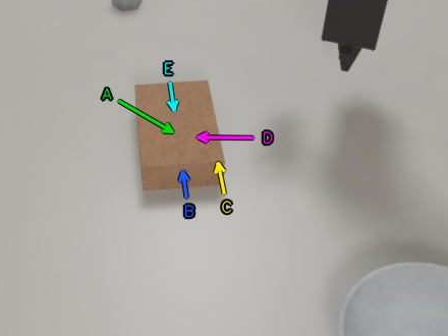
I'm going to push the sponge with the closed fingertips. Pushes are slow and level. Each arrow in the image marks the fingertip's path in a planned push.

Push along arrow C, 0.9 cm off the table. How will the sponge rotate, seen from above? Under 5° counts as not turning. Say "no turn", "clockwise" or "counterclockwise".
counterclockwise
